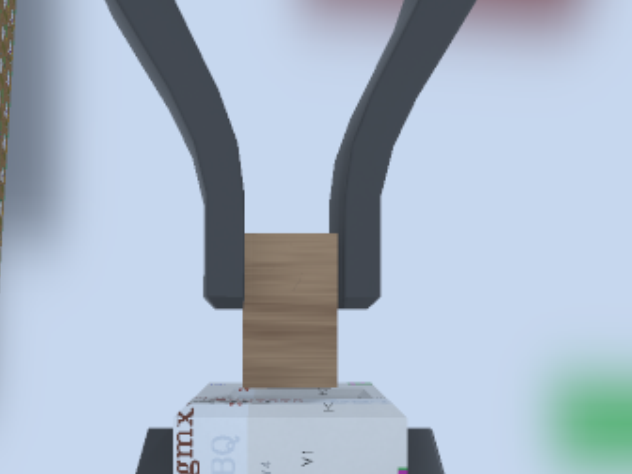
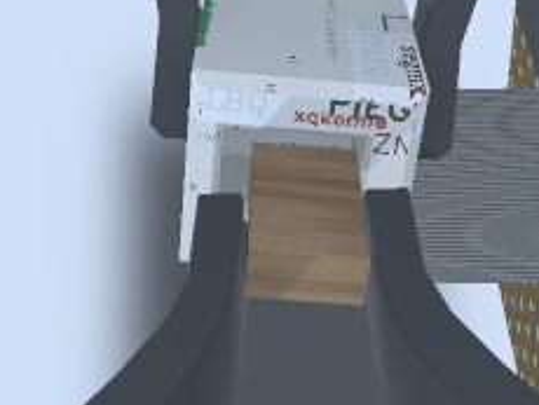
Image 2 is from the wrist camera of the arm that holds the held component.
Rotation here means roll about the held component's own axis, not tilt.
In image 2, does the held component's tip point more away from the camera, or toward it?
Away
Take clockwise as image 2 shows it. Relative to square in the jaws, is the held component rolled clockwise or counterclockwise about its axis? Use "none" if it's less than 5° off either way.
Clockwise
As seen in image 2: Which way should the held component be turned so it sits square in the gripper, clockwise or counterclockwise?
Counterclockwise
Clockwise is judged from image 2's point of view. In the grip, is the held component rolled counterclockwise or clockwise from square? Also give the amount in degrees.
Clockwise, 8°
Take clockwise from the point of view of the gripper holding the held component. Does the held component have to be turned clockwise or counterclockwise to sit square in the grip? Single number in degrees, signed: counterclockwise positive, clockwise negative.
8
